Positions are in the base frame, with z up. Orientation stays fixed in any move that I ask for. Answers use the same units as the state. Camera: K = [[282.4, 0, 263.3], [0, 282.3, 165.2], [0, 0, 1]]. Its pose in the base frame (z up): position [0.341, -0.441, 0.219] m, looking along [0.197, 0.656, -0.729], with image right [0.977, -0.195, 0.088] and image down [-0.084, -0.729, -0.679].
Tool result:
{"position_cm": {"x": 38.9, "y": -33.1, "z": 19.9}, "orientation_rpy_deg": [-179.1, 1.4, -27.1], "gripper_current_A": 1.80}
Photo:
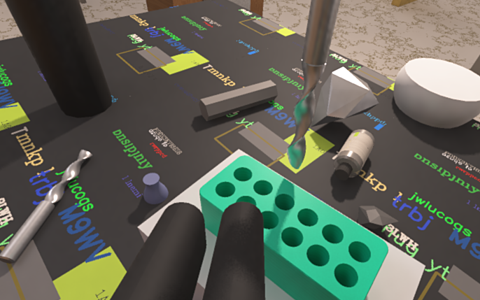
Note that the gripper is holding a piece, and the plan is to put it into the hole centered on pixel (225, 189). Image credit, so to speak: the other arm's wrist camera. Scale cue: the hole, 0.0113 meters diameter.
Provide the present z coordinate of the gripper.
19.9 cm
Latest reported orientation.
[-179.1, 1.4, -27.1]
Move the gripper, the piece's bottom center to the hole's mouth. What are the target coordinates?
{"x": 34.7, "y": -34.0, "z": 19.1}
